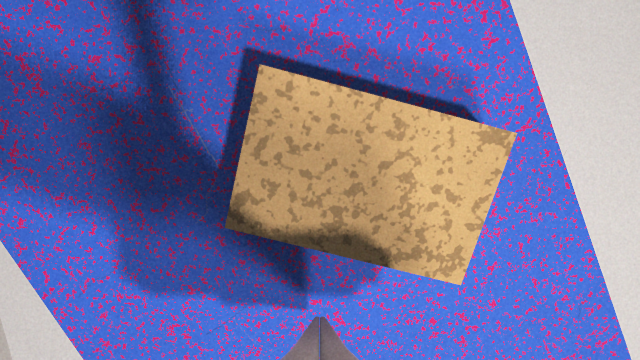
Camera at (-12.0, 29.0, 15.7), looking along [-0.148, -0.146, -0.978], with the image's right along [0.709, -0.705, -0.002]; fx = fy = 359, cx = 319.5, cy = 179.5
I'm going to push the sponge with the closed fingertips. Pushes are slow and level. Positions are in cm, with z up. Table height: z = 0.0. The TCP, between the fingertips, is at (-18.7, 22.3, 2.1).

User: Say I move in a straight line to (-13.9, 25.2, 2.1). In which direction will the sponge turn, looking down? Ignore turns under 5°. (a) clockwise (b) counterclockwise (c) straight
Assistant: c

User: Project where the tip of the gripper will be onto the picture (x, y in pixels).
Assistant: (352, 209)

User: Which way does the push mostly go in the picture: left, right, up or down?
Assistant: up

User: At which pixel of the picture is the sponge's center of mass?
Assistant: (362, 174)

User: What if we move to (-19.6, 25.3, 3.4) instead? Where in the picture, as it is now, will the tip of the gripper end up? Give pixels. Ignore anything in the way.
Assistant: (247, 319)

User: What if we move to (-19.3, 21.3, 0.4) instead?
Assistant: (325, 331)

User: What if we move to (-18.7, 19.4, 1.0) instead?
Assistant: (362, 357)

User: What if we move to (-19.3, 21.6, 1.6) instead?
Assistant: (320, 344)

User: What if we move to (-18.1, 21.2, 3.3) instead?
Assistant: (349, 359)

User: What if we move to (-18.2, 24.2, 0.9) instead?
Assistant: (298, 281)
